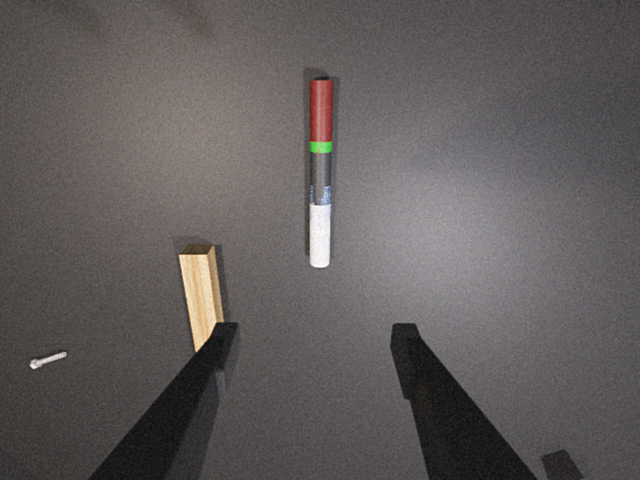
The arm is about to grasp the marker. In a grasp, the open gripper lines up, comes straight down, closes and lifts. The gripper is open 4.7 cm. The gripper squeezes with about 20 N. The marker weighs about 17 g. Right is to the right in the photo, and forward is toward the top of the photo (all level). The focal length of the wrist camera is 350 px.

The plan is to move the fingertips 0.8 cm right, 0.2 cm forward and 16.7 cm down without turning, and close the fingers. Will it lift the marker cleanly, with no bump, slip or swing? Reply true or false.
false

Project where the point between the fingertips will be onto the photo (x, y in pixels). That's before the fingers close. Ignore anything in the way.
(327, 185)

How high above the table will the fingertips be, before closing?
1.5 cm

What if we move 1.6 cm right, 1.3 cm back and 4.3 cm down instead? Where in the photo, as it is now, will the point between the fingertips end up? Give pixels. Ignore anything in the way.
(351, 295)

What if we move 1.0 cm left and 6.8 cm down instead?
(297, 244)

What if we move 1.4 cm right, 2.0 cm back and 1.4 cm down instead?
(354, 353)

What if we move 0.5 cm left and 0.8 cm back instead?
(298, 354)
